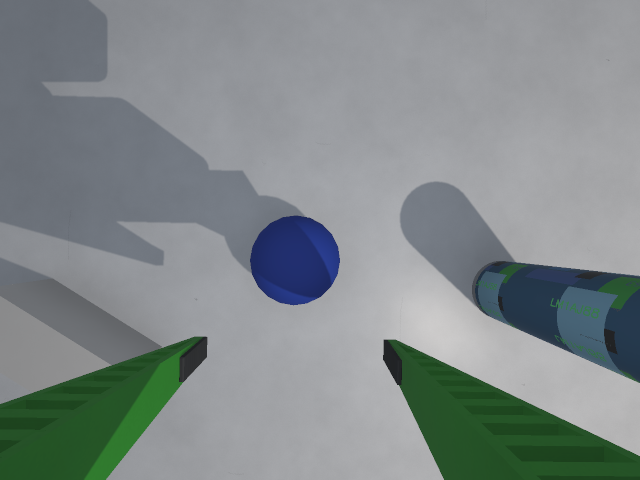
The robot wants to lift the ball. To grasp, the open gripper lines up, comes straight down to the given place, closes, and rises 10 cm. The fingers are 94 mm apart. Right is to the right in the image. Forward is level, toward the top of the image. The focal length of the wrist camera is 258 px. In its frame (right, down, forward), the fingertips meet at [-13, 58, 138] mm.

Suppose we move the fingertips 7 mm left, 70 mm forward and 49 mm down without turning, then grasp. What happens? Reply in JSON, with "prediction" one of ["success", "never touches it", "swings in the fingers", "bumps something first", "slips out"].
{"prediction": "slips out"}

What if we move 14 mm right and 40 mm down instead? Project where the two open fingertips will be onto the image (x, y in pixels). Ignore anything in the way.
[252, 322] and [388, 325]

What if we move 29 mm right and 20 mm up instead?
[252, 364] and [456, 367]

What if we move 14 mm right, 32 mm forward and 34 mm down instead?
[249, 278] and [390, 280]

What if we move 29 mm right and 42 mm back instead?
[261, 425] and [435, 427]

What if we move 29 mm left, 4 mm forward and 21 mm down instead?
[174, 326] and [327, 329]

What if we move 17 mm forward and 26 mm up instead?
[181, 333] and [398, 336]

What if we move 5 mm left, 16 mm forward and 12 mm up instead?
[187, 324] and [379, 327]
